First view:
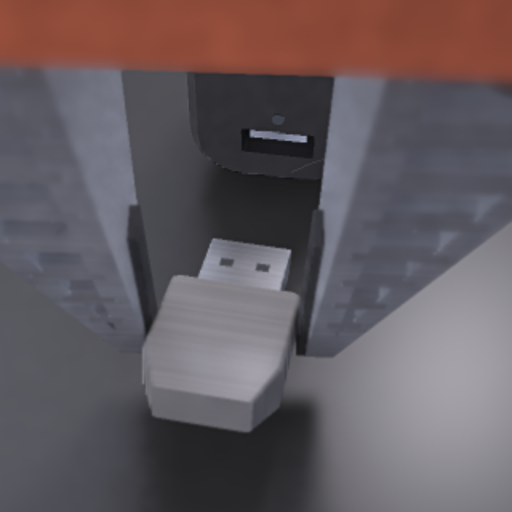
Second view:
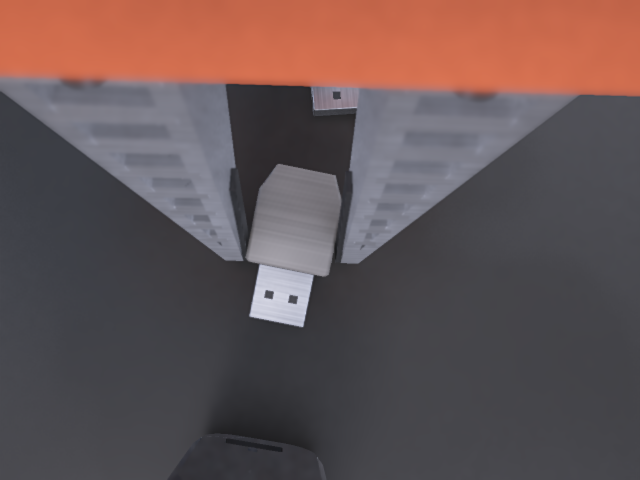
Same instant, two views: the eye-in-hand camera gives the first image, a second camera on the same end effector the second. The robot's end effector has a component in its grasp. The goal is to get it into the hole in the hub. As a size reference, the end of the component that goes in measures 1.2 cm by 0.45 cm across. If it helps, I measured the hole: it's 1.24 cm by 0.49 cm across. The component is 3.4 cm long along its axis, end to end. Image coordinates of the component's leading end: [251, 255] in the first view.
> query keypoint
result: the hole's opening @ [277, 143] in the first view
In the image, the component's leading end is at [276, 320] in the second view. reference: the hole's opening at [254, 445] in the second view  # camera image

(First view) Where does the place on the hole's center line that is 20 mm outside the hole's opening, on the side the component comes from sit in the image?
[258, 224]
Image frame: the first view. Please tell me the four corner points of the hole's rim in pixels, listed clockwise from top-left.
[241, 128], [314, 136], [313, 158], [241, 151]
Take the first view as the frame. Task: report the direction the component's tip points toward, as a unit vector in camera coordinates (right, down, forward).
[0.17, -0.62, 0.77]
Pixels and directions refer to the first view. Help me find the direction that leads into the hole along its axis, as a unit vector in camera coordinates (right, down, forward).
[0.15, -0.74, 0.65]
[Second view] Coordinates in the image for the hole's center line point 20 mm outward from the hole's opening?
[271, 351]
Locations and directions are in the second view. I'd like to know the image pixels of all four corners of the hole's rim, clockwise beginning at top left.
[226, 438], [282, 447], [282, 452], [224, 442]
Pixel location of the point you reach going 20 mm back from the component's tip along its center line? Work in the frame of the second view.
[294, 231]
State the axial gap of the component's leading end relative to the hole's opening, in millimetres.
26.8
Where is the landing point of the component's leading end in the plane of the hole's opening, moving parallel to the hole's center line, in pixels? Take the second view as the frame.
[254, 445]
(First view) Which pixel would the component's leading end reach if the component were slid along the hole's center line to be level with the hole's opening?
[277, 143]
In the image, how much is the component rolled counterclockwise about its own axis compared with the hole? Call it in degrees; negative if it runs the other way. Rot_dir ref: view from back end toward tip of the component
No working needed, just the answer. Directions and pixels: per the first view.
-1.4
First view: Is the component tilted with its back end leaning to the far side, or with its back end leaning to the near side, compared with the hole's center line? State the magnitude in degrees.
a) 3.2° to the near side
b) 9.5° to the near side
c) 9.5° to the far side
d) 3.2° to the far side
b
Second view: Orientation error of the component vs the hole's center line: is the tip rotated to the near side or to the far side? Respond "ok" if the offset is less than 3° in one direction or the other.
Far side
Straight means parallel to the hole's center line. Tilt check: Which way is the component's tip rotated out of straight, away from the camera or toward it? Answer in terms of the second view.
The tip is rotated 9.8° away from the camera.
